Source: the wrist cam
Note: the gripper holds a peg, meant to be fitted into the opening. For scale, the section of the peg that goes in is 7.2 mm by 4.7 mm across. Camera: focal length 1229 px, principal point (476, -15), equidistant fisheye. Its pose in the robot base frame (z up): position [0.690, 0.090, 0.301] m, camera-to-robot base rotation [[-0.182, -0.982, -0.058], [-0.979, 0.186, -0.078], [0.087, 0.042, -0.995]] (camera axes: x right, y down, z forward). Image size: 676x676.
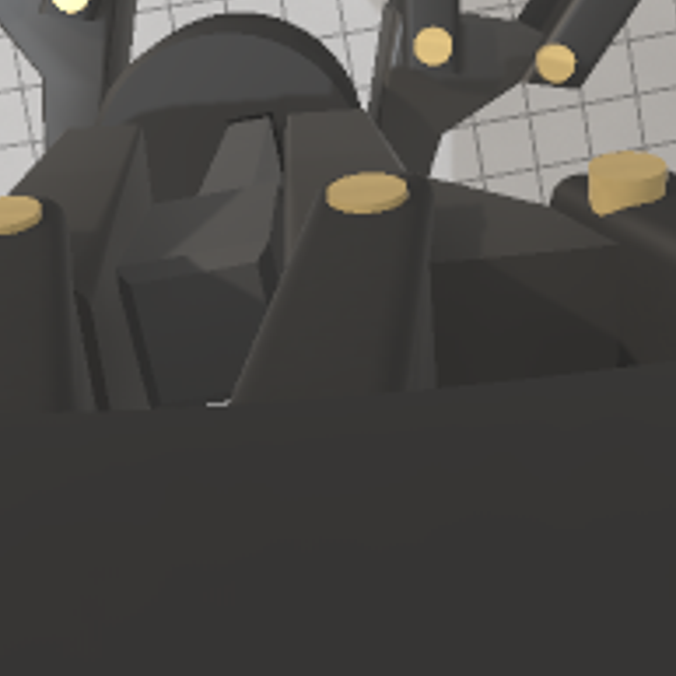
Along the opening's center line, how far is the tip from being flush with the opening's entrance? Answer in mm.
Unclear from nearly end-on: about 0 to 5 mm. A look from the side would settle it.
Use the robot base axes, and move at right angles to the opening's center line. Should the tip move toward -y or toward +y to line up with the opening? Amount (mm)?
0 mm
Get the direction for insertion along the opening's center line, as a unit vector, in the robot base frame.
[0.01, 0.04, -1.00]
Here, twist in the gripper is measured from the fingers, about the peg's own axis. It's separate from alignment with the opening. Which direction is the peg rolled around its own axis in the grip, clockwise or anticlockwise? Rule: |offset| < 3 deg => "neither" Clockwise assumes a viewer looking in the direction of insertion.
Anticlockwise
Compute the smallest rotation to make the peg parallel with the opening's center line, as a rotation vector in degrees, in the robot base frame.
[0, 0, 0]
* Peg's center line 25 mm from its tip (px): (243, 197)
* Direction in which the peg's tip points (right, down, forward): [-0.13, -0.04, 0.99]
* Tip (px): (255, 151)
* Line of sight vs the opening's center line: 10 deg
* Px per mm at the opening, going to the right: 8.6
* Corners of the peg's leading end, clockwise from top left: (229, 124), (269, 116), (282, 177), (242, 185)
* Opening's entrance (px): (257, 149)
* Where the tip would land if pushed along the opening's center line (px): (256, 149)
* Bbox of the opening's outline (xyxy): [228, 113, 285, 185]
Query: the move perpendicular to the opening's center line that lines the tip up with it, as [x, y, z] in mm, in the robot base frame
[0.0, -0.1, 0.0]
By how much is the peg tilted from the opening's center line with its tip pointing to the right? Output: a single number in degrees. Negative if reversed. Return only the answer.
0
